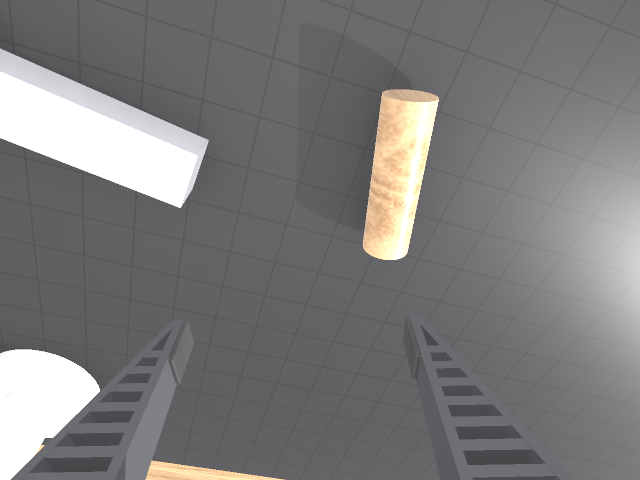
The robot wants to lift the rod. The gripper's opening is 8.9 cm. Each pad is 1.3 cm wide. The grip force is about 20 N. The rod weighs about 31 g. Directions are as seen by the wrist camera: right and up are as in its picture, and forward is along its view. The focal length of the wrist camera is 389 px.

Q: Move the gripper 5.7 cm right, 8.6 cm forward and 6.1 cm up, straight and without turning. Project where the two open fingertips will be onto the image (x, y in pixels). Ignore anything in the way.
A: (324, 204) and (463, 201)

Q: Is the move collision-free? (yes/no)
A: no
